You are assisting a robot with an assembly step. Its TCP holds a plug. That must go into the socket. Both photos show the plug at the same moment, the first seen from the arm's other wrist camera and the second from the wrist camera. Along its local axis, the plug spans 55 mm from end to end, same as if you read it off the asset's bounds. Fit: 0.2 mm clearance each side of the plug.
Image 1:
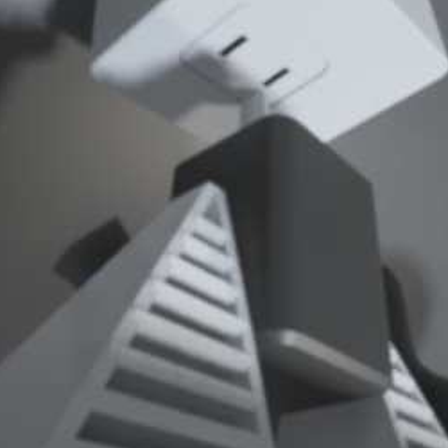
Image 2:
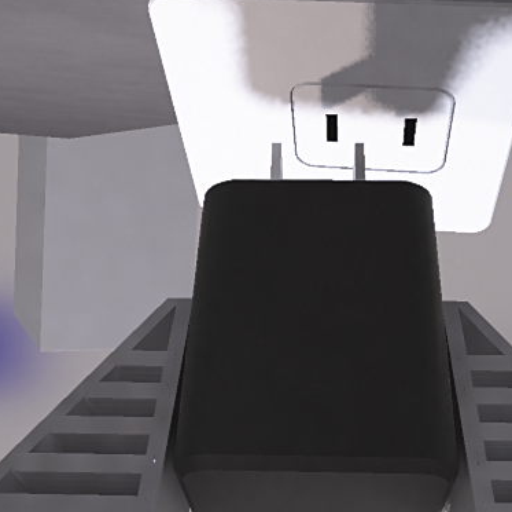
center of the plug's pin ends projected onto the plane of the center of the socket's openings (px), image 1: (271, 86)
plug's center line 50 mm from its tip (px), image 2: (315, 464)
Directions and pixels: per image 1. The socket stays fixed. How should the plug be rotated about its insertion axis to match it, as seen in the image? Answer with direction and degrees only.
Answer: counterclockwise 2.0 degrees
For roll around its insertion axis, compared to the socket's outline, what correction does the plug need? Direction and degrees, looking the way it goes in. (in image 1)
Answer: Counterclockwise 2.0°
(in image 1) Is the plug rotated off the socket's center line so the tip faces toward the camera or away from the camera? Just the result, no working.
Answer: away
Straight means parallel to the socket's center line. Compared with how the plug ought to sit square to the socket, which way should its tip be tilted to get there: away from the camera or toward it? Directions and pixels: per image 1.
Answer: Toward it
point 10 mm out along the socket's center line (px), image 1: (259, 100)
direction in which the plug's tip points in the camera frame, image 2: [0.03, -0.82, 0.57]
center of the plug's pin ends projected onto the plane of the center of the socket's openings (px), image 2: (322, 117)
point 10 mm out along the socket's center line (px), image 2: (366, 178)
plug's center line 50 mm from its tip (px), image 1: (273, 351)
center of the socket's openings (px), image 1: (255, 62)
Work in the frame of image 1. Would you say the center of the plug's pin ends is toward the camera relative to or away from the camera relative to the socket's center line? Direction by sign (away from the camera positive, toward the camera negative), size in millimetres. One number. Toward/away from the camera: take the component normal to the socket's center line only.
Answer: +7.7
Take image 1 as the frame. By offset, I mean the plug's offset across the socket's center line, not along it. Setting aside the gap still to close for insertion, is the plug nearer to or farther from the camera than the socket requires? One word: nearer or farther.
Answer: farther
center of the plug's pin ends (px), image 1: (274, 114)
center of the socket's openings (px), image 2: (370, 130)
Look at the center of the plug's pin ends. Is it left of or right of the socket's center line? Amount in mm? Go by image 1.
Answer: right, 2.8 mm
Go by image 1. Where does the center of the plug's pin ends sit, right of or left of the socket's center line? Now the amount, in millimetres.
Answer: right, 2.8 mm
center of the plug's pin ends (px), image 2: (317, 154)
